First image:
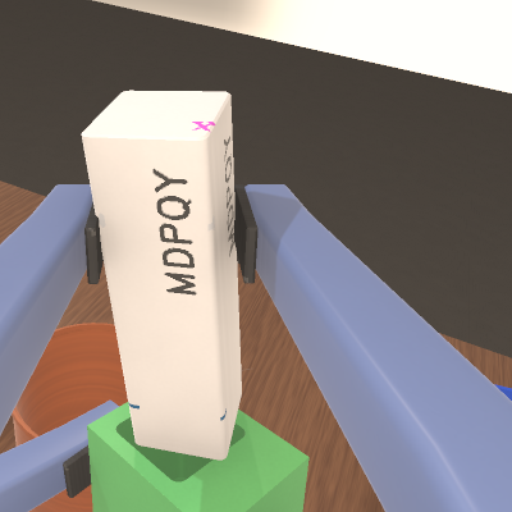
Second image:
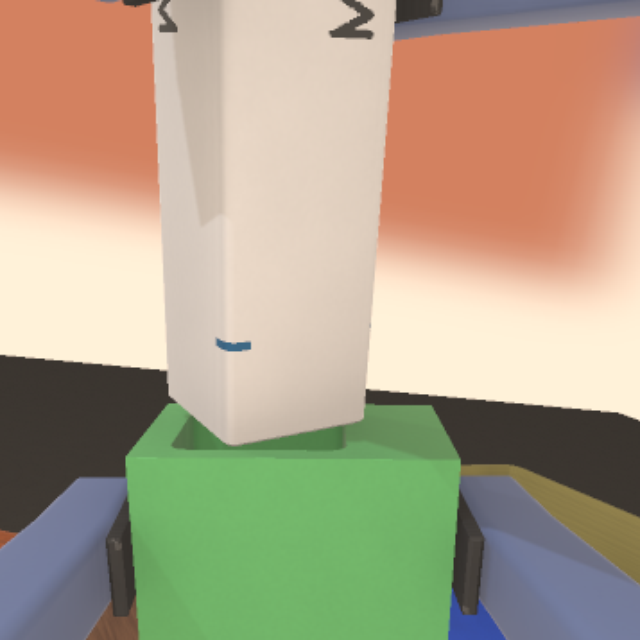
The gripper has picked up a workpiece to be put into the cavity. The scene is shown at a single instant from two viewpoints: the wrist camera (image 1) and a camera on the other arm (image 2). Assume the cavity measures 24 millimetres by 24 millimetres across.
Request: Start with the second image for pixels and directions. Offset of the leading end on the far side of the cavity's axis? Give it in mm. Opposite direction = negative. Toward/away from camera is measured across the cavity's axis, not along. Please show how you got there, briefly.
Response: The second image: leading end at (263, 407), cavity at (263, 428)
The first image: leading end at (190, 416), cavity at (180, 430)
Let g be the gap along the axis, d the offset away from the second image's camera, and s the offset to the right in the second image
s ≈ 0.1 mm
In the second image it looks 3.0 mm out along the axis: 0.97 g + 0.24 d = 3.0
In the first image it looks 2.5 mm across the axis (right is positive): 0.67 d + 0.74 s = 2.5
Solving: g = 2.2 mm, d = 3.6 mm
So: 3.6

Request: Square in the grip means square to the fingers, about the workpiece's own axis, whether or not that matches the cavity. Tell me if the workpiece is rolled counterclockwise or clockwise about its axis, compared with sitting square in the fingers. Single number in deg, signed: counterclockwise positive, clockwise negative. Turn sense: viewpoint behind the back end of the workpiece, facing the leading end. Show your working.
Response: Across its leading end, its midline runs from (197, 419) to (325, 397)
Square in the fingers, that would run from (208, 426) to (313, 391)
So it's rolled about 16° clockwise
So: -16

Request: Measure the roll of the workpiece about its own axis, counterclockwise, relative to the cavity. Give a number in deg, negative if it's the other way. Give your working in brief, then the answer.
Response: Across its leading end, its midline runs from (197, 419) to (325, 397)
Matched to the cavity, that would run from (191, 404) to (335, 411)
So it's rolled about 31° counterclockwise
So: 31

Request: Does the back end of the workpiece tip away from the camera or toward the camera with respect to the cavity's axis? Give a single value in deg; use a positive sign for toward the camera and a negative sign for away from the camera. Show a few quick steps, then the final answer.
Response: If it were straight, the workpiece would be seen about 77° from end-on
It's seen about 68° from end-on
Its back end leans 77 - 68 = 9° toward the camera, so its leading end points away from the camera
So: 9

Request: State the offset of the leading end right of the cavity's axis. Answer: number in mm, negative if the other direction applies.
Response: 0.1

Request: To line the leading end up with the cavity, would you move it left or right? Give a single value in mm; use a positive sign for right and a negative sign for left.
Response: -0.1

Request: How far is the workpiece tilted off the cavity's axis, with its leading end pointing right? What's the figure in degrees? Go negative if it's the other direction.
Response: -2

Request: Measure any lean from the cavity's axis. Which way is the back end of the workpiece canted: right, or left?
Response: It's canted right.
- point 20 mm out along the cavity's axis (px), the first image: (180, 363)
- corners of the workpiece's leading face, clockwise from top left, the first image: (161, 378), (241, 390), (224, 460), (135, 444)
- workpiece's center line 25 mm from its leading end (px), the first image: (182, 340)
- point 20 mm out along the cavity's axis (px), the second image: (261, 287)
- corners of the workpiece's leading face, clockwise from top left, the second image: (168, 395), (291, 375), (363, 421), (229, 447)
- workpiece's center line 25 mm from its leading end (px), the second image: (266, 234)
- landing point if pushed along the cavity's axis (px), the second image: (263, 422)
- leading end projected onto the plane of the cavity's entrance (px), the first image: (190, 423)
